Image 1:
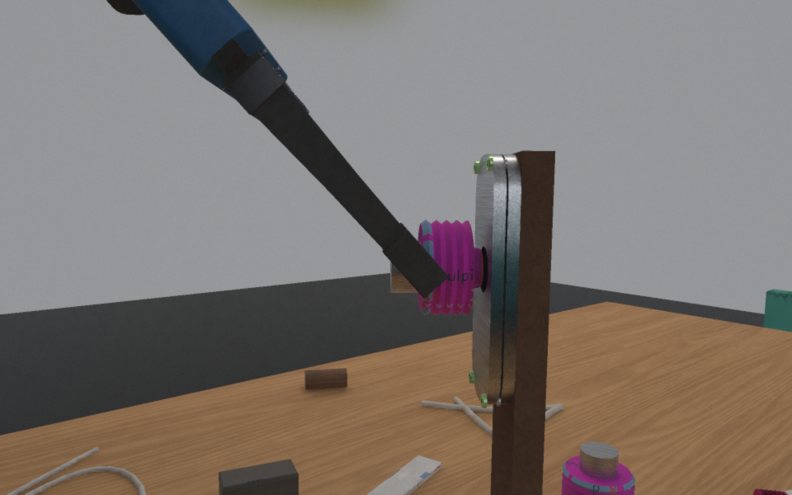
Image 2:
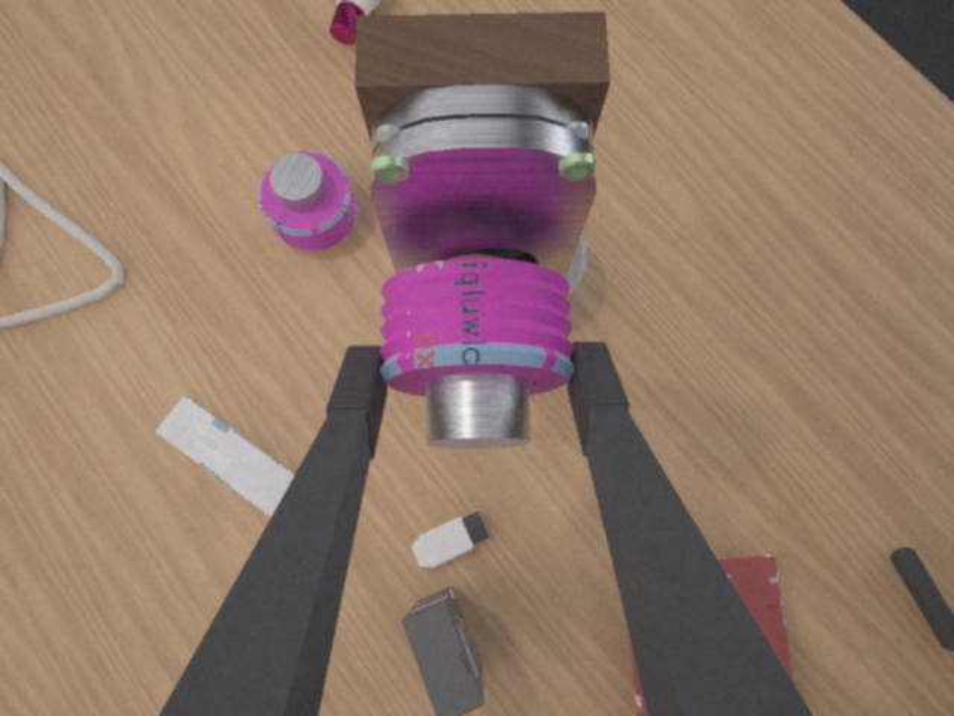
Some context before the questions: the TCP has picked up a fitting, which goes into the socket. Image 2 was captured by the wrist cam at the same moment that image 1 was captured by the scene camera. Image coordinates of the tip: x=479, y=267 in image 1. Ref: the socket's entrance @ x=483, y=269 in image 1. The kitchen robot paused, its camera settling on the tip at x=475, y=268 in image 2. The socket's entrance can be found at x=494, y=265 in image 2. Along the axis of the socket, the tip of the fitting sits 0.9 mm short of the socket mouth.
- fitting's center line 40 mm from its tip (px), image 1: x=400, y=267
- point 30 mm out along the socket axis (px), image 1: x=422, y=269
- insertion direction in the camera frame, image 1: [1.00, 0.01, 0.04]
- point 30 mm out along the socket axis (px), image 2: x=497, y=380
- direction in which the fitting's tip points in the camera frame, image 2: [-0.02, -0.97, 0.23]
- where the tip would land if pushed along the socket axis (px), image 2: x=475, y=265
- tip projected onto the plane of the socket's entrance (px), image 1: x=481, y=267

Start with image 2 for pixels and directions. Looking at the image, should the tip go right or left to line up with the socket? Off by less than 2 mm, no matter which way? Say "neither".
right

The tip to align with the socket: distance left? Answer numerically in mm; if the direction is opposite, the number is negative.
-4.9

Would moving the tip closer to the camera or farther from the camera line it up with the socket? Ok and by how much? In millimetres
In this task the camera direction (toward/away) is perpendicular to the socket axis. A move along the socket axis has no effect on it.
farther, 0.3 mm
